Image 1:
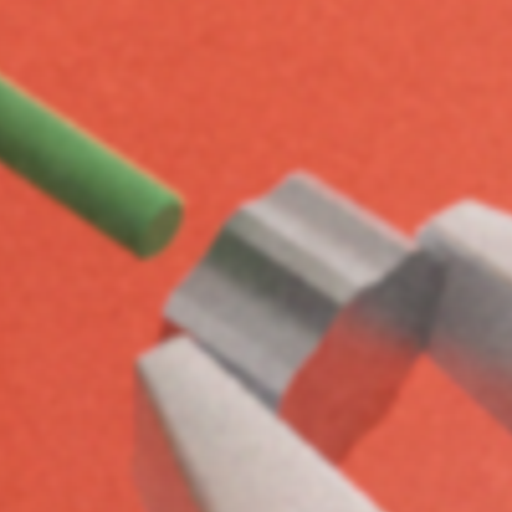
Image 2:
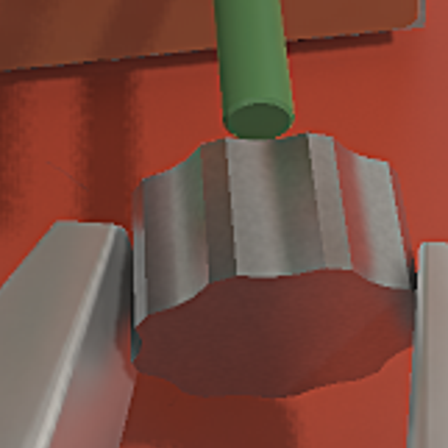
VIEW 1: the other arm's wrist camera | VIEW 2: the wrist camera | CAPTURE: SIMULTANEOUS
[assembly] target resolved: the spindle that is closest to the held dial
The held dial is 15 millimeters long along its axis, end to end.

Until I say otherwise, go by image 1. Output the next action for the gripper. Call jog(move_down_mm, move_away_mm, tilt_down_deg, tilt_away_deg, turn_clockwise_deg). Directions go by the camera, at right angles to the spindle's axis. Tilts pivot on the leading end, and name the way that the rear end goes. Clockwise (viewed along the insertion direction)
jog(-1.4, -1.6, 0, 0, 0)
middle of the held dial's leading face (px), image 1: [238, 299]
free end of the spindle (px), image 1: [162, 230]
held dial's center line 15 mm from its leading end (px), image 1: [353, 376]
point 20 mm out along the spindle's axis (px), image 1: [311, 331]
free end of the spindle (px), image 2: [259, 122]
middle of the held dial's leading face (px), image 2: [269, 213]
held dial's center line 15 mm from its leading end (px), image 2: [282, 339]
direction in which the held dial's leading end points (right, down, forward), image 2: [-0.17, -0.85, 0.49]
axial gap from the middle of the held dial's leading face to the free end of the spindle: 10.7 mm
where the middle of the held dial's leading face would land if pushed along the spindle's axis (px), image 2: [261, 134]
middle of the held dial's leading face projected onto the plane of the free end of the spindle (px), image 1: [160, 246]
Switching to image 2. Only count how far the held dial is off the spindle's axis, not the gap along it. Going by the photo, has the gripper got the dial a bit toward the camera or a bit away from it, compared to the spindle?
A bit away from the camera, 2.2 mm.
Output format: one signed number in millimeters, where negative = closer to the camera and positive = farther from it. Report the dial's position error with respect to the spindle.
2.2
